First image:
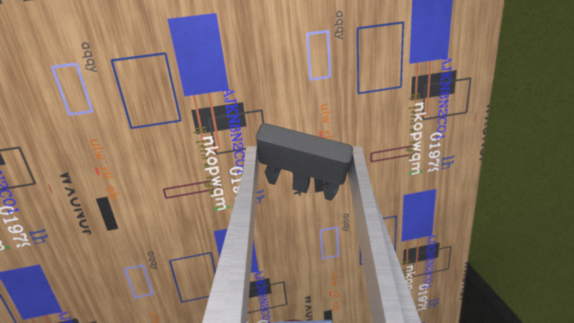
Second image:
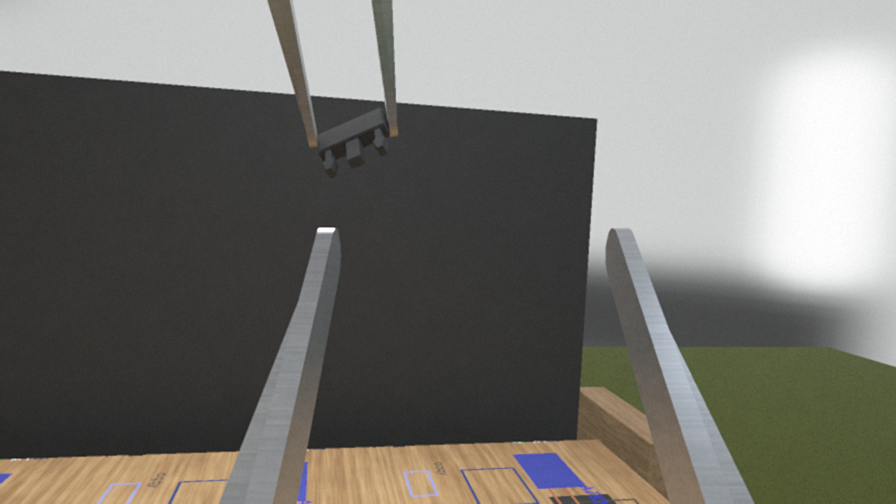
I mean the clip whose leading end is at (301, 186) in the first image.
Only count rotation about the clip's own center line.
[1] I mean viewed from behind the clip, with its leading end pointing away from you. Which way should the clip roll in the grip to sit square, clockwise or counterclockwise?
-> Counterclockwise

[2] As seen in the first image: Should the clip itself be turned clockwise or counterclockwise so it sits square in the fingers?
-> Counterclockwise

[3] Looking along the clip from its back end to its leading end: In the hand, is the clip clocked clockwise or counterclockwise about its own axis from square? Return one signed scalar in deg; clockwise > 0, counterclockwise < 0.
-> +17

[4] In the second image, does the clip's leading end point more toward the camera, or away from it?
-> Toward
